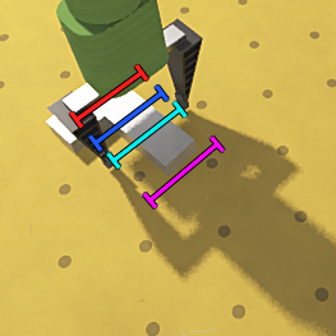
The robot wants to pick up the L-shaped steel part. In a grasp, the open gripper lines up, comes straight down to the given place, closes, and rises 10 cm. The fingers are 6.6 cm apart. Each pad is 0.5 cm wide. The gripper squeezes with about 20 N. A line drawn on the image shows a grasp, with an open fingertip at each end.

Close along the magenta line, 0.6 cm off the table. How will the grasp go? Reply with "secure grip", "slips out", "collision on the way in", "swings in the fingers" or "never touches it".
never touches it
